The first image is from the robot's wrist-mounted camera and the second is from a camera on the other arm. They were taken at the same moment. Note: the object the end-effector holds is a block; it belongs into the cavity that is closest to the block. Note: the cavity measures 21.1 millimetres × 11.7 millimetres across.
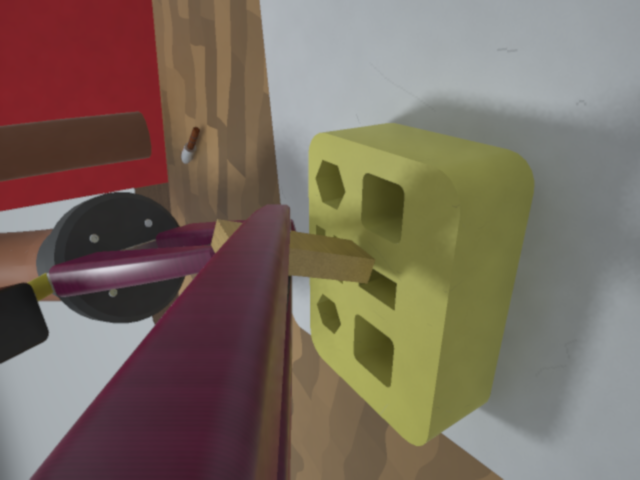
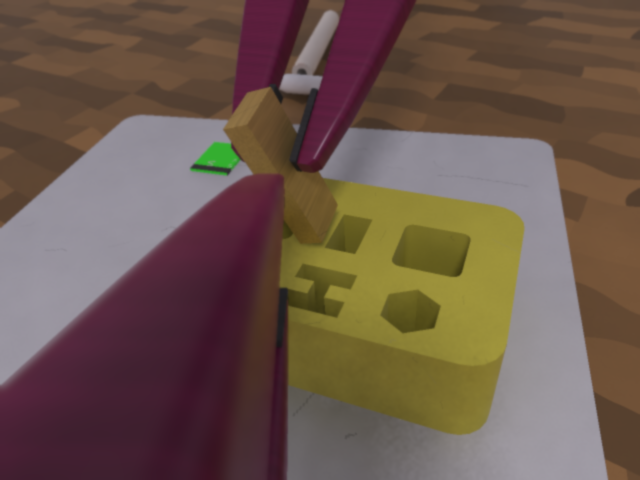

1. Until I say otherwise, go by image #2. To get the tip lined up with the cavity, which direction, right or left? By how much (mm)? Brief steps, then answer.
Tip at (319, 224), cavity at (349, 233)
Gap along the axis ≈ 5.2 mm
Pushed straight in, it lands at (320, 235)
Its miss has a component of 28.8 px left
Scale that way ≈ 2.69 px/mm
Offset = 28.8 / 2.69 = 10.7 mm
Answer: Right, 10.7 mm

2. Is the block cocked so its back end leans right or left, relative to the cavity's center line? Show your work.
Tip at (319, 224)
50 mm back along its center line: (250, 113)
If it were straight, that would be at (309, 94)
The difference has a component of 59.7 px left
At about 3.26 px/mm, that's 59.7 / 3.26 = 18.3 mm
Its back end leans asin(18.3 / 50) = 21° that way, so its tip points right
Answer: Left

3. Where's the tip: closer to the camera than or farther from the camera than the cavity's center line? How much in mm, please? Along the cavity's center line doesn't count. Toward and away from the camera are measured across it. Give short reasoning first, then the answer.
Image #2: tip at (319, 224), cavity at (349, 233)
Image #1: tip at (359, 260), cavity at (376, 284)
Let g be the gap along the axis, d the offset away from image #2's camera, and s the offset to the right in image #2
s ≈ -10.7 mm
In image #2 it looks 3.7 mm out along the axis: 0.78 g + 0.63 d + 0.02 s = 3.7
In image #1 it looks 2.6 mm out along the axis: 0.81 g - 0.56 d + 0.17 s = 2.6
Solving: g = 5.3 mm, d = -0.3 mm
Answer: Closer, 0.3 mm

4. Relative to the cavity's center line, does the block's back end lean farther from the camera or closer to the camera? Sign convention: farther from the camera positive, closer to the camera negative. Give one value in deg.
-4
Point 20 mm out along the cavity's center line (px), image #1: (333, 301)
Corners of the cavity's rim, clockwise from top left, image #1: (359, 260), (397, 283), (394, 311), (358, 286)
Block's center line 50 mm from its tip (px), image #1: (226, 243)
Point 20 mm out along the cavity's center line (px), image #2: (347, 188)
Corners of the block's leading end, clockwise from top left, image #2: (317, 207), (338, 205), (322, 242), (300, 244)
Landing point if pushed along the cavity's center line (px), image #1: (370, 257)

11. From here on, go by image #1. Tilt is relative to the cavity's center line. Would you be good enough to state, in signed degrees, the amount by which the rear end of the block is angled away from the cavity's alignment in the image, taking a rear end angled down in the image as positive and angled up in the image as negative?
-22°

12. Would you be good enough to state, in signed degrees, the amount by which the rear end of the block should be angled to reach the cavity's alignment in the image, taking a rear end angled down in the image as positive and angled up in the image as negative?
+22°
